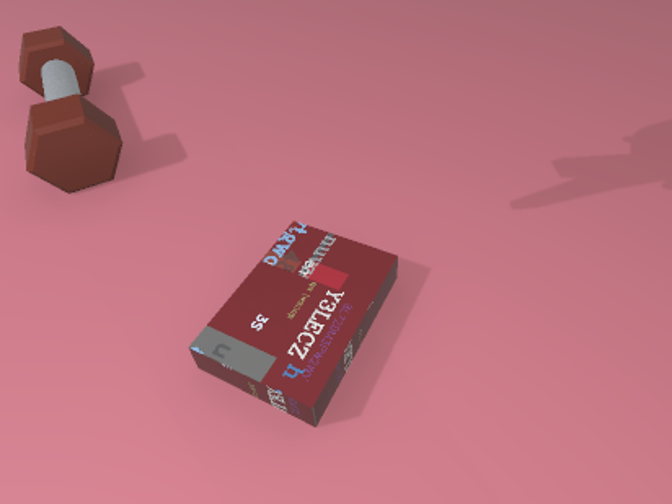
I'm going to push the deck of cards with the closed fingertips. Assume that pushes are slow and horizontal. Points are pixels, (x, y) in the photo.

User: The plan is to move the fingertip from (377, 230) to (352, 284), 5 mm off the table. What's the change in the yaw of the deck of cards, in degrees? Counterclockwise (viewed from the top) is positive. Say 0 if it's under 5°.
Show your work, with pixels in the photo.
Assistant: In the photo, it goes mostly down.
The center of mass is at (303, 309). Projected to the push's height, it's at (304, 314).
The push's line passes right of the center of mass.
Pushing down, right of the center of mass, turns it clockwise.
Answer: -7
